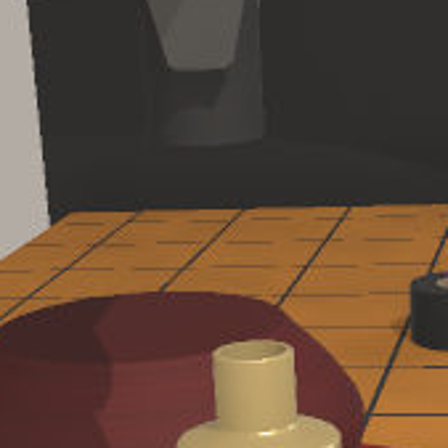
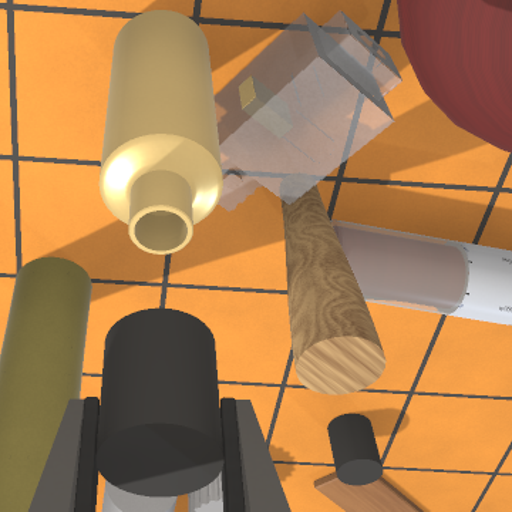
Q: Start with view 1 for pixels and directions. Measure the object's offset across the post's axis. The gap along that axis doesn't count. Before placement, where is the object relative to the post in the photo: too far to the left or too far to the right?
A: It's too far to the left.
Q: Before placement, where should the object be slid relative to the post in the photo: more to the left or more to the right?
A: It should be slid more to the right.
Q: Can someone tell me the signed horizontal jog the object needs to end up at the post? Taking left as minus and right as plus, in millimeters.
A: +5.2 mm
